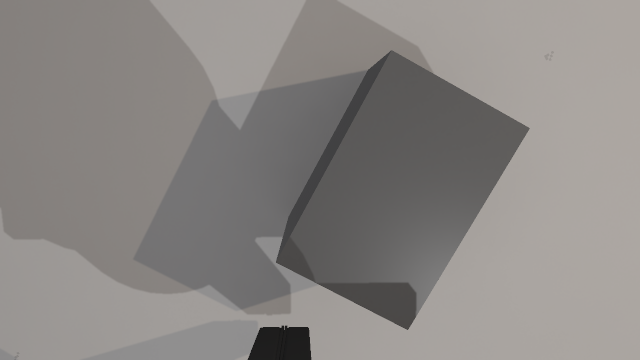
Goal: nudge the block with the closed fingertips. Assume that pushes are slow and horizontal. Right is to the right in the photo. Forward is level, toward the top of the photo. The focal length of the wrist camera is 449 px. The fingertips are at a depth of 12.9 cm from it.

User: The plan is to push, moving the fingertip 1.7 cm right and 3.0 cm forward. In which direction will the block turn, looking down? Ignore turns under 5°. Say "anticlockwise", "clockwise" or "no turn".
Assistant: no turn

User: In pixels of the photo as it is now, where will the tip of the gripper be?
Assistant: (343, 240)

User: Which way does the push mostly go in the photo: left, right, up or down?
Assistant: up

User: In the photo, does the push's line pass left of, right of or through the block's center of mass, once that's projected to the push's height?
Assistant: Through it
